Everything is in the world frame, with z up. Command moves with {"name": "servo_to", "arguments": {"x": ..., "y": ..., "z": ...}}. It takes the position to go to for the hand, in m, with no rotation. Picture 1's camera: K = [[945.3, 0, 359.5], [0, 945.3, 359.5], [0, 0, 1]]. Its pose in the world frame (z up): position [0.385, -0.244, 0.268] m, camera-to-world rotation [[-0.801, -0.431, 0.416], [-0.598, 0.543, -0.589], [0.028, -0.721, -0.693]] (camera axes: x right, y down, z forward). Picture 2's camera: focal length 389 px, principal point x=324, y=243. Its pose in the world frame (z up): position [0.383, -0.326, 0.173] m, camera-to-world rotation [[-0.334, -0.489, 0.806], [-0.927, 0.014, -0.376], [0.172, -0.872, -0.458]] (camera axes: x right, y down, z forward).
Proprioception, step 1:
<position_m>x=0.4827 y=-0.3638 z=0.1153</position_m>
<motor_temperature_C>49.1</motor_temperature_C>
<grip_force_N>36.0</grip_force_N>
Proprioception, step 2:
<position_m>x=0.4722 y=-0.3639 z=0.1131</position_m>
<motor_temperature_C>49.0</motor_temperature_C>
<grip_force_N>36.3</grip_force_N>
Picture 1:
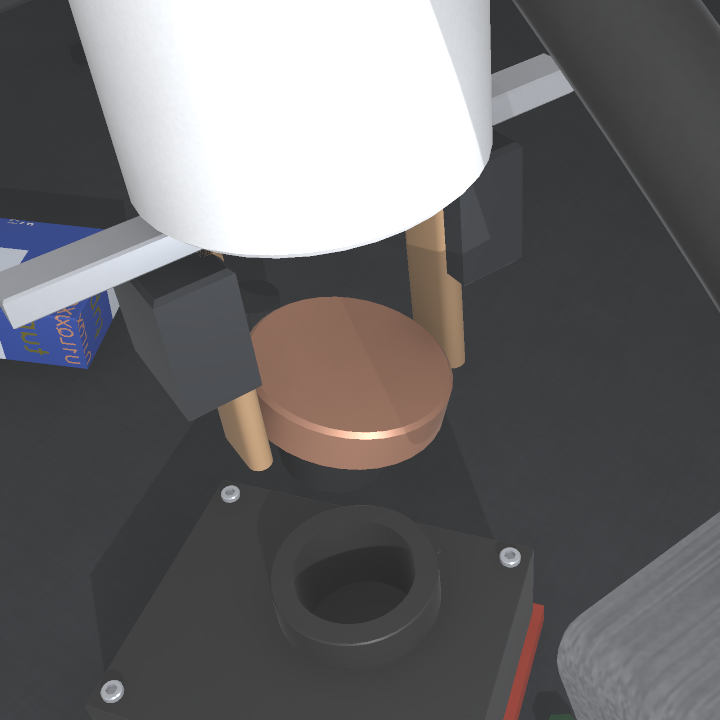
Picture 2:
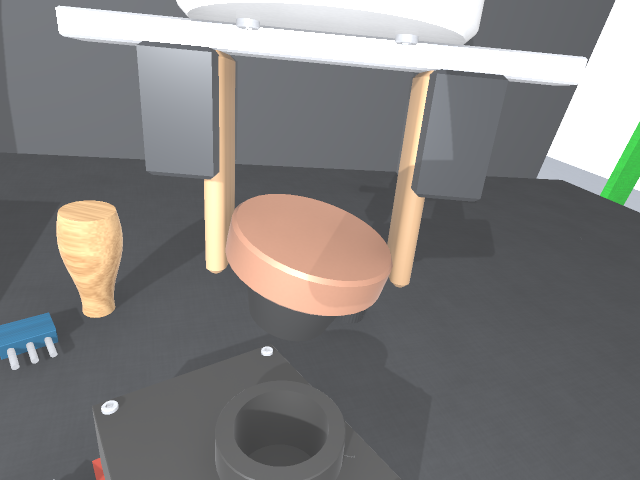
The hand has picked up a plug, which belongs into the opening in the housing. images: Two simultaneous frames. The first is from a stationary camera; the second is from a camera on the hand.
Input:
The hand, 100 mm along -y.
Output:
{"name": "servo_to", "arguments": {"x": 0.4722, "y": -0.4639, "z": 0.1131}}
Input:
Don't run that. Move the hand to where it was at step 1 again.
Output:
{"name": "servo_to", "arguments": {"x": 0.4827, "y": -0.3638, "z": 0.1153}}
